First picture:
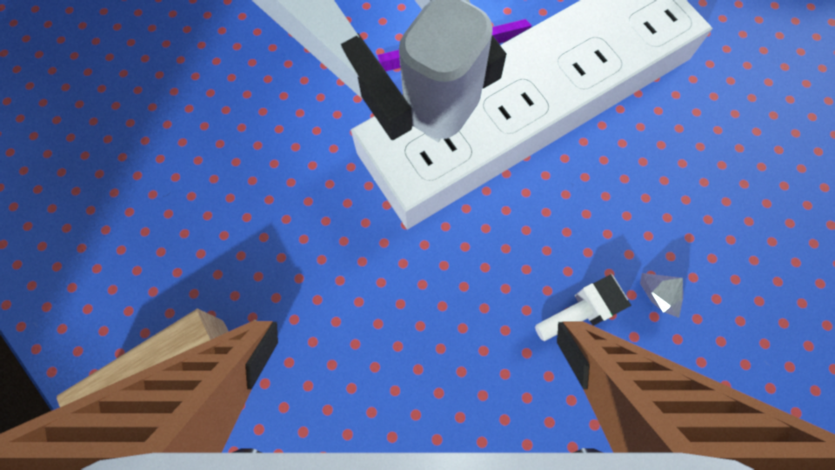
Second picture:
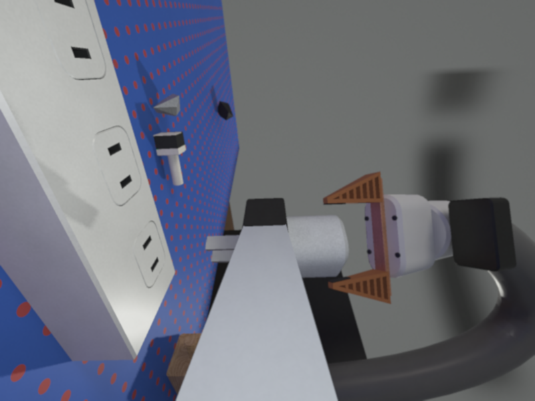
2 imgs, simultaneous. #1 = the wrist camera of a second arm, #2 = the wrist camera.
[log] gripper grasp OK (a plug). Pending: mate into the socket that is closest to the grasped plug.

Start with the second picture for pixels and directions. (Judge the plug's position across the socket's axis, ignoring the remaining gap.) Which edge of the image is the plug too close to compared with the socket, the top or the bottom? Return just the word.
top
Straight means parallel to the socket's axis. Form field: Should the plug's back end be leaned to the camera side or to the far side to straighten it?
The back end should be leaned 2° to the camera side.
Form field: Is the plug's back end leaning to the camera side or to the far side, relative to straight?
The back end leans 2° to the far side.
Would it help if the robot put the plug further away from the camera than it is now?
No
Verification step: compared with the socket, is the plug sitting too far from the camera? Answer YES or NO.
YES
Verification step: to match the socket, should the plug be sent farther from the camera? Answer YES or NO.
NO
